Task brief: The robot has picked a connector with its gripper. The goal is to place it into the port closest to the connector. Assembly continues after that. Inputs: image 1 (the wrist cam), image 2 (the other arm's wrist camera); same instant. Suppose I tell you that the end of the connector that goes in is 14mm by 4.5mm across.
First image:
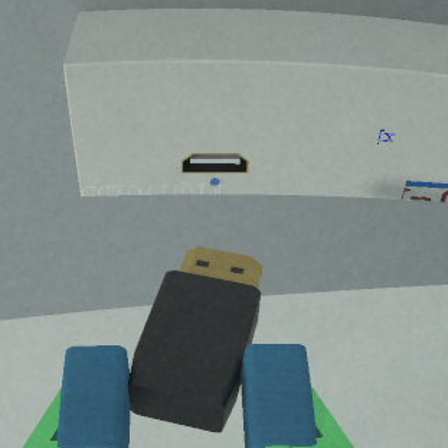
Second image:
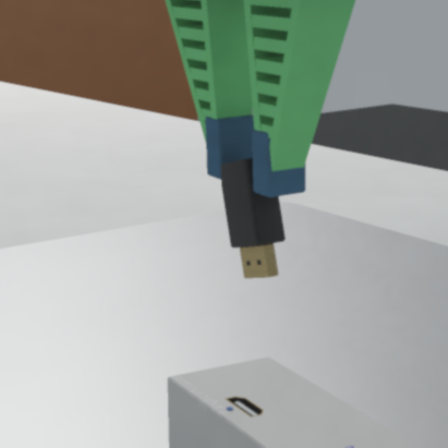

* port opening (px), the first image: (215, 163)
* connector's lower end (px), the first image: (224, 259)
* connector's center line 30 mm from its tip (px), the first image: (180, 394)
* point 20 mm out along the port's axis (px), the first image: (218, 221)
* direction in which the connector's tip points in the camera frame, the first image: [0.25, -0.81, 0.53]
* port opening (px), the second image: (246, 405)
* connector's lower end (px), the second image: (263, 276)
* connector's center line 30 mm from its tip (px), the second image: (246, 170)
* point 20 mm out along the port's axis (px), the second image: (245, 338)
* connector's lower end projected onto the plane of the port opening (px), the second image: (264, 402)
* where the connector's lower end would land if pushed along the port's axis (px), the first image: (216, 142)
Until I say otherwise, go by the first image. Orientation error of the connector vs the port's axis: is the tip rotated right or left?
right
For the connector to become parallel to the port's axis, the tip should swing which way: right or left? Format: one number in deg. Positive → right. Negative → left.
-16
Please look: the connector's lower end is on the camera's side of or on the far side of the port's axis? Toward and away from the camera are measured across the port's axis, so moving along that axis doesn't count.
camera's side
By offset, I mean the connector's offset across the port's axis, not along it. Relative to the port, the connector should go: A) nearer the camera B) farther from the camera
B
